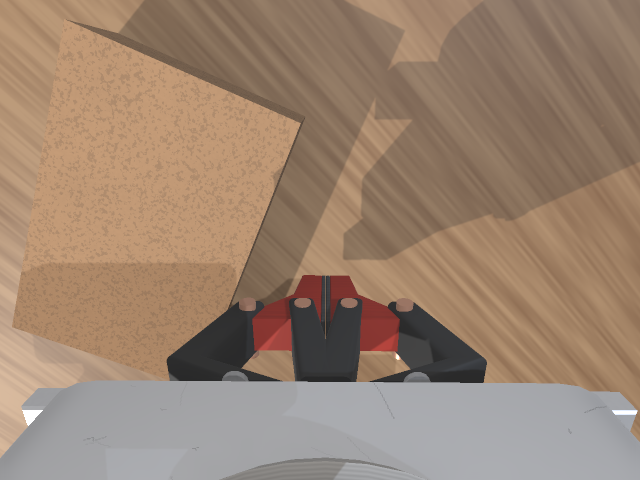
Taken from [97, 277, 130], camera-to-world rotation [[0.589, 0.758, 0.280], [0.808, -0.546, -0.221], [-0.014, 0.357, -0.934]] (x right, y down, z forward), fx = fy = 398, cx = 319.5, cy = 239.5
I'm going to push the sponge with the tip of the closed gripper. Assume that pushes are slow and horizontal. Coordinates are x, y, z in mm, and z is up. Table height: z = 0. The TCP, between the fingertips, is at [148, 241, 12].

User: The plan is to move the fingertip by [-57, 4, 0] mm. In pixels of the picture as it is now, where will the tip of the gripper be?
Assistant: [222, 142]

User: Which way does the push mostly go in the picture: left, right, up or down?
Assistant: up

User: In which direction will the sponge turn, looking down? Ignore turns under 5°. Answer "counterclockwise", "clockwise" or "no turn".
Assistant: counterclockwise

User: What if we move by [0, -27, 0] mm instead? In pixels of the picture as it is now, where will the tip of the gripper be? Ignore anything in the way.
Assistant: [262, 329]
